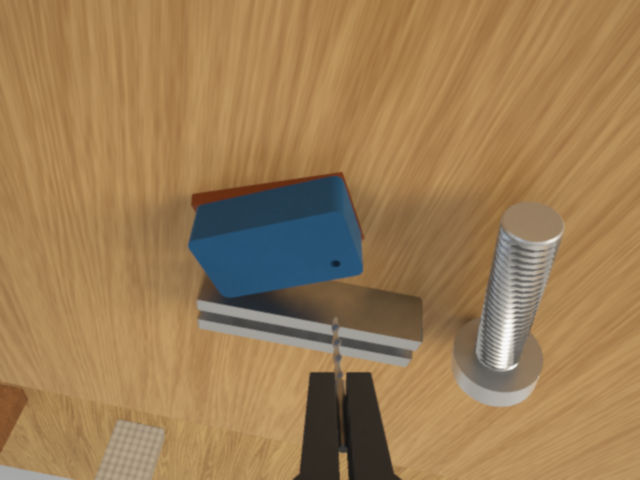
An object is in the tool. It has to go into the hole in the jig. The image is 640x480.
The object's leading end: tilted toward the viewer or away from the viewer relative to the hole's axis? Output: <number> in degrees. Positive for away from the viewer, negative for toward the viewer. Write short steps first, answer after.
If it were straight, the object would be seen about 56° from end-on
It's seen about 36° from end-on
Its rear end leans 56 - 36 = 20° toward the viewer, so its leading end points away from the viewer
Answer: 20
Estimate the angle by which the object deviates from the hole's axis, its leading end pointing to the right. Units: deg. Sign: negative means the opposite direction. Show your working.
Leading end at [335, 320]
50 mm back along its center line: [341, 433]
If it were straight, that would be at [337, 467]
The difference has a component of 5.0 px to the right
At about 3.64 px/mm, that's 5.0 / 3.64 = 1.4 mm
Its rear end leans asin(1.4 / 50) = 2° that way, so its leading end points to the left
Answer: -2
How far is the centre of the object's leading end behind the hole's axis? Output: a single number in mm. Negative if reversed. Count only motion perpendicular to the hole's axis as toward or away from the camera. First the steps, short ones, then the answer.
Leading end at [335, 320], hole at [335, 263]
Gap along the axis ≈ 22.9 mm
Pushed straight in, it lands at [334, 270]
Its miss has a component of 6.5 px away from the viewer
Scale that way ≈ 1.7 px/mm
Offset = 6.5 / 1.7 = 3.8 mm
Answer: 3.8
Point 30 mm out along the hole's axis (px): [336, 331]
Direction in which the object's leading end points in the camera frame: [0.00, -0.46, 0.89]
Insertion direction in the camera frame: [0.02, -0.73, 0.69]
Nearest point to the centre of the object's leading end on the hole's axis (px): [336, 314]
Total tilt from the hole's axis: 19°
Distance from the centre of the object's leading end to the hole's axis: 3.8 mm
